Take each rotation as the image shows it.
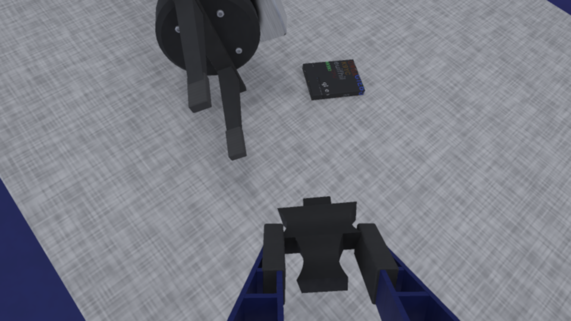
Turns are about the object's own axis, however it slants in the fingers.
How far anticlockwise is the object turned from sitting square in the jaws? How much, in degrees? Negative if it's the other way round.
10

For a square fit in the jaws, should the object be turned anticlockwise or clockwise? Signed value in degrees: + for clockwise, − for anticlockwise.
10
